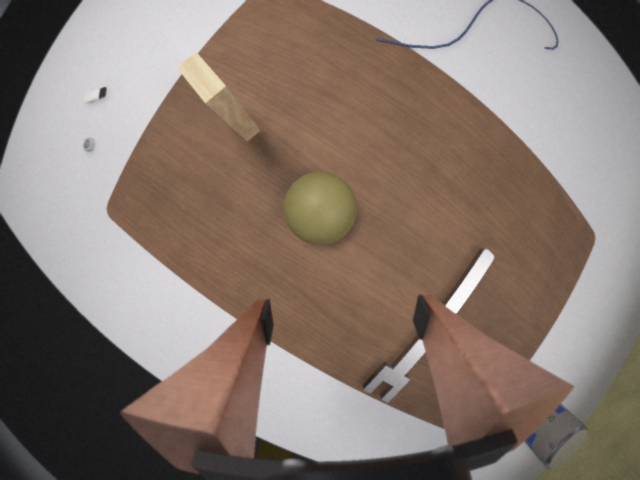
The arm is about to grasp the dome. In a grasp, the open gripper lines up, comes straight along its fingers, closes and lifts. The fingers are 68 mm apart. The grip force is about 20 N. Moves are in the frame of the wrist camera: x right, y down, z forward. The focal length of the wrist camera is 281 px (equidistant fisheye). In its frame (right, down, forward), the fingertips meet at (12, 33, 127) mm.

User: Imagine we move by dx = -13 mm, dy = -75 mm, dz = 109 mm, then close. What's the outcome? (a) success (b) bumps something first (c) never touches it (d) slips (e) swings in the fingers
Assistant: d

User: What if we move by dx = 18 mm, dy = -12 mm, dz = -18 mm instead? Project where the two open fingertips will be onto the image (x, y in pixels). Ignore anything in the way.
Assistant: (309, 294) and (467, 286)

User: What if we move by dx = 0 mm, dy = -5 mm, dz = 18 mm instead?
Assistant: (277, 293) and (404, 290)
